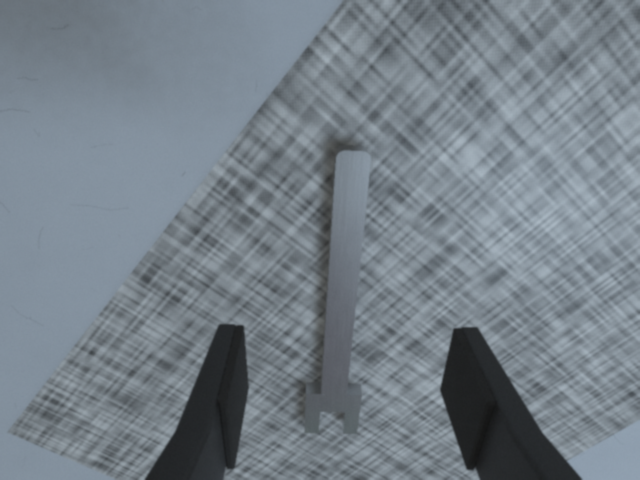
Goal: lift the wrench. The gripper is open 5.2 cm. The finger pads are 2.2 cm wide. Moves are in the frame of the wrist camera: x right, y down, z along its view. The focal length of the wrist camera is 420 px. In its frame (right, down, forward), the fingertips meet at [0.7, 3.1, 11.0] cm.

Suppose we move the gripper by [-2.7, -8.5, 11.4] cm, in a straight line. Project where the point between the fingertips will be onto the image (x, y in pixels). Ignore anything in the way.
[283, 139]

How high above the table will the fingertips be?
0.4 cm

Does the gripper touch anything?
Yes.

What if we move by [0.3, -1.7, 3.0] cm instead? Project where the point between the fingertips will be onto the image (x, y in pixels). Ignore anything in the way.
[351, 283]

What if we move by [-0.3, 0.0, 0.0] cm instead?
[333, 358]

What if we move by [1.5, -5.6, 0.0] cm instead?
[406, 142]

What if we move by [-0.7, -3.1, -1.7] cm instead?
[321, 239]

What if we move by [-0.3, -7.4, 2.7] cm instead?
[333, 108]

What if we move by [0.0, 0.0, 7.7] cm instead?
[335, 309]

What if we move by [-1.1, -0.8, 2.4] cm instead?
[308, 312]

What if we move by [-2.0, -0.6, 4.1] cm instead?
[282, 309]
